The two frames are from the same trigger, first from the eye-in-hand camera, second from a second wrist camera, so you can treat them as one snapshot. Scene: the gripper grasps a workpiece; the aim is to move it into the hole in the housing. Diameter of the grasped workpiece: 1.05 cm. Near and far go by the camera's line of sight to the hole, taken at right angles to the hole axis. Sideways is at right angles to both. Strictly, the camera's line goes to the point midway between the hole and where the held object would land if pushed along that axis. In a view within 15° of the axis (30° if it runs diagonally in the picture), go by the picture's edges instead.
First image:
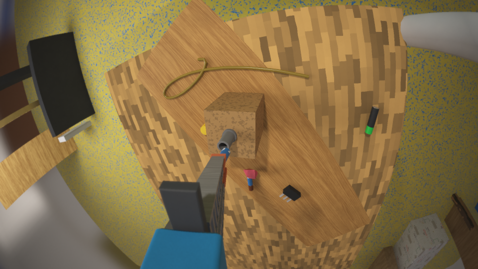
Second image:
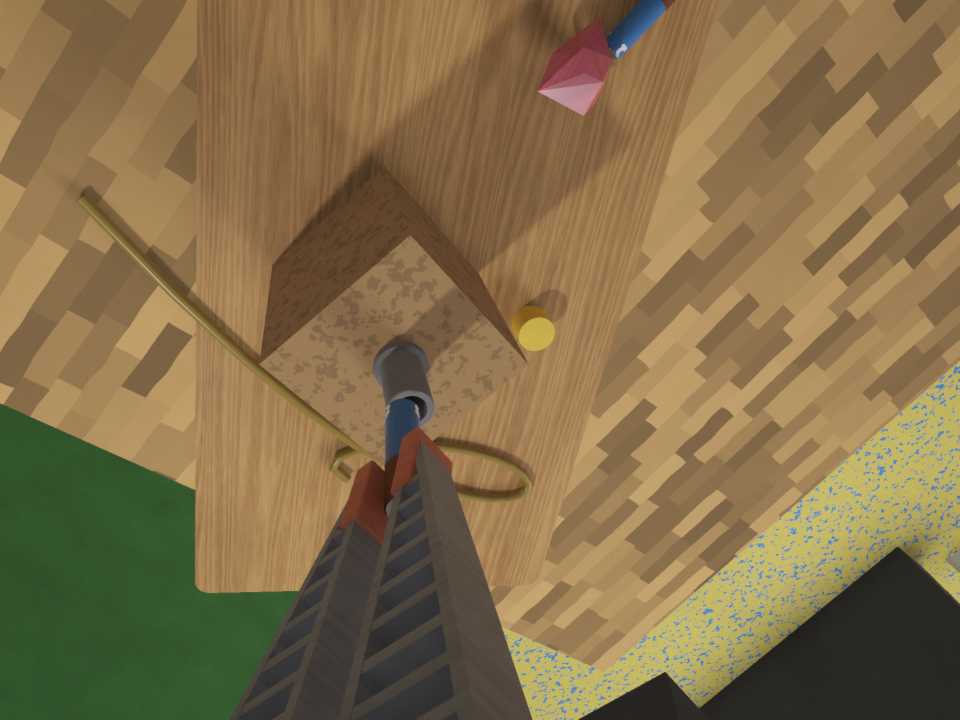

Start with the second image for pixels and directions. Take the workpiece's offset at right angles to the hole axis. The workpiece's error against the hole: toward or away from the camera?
Toward

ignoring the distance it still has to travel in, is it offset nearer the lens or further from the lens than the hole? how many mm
nearer the lens, 6.0 mm

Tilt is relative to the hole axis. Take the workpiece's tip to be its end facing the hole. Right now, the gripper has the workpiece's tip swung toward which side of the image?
Right

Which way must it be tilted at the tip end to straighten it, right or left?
left
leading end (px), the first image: (226, 151)
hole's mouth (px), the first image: (223, 146)
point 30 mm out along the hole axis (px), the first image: (214, 160)
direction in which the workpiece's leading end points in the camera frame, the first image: [0.19, -0.38, 0.91]
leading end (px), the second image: (402, 411)
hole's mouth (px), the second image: (410, 410)
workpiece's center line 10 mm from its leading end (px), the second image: (402, 430)
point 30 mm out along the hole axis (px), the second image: (423, 466)
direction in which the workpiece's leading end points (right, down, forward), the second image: [-0.11, -0.51, 0.85]
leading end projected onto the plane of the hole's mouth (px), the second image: (399, 397)
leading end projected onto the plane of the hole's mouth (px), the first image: (228, 147)
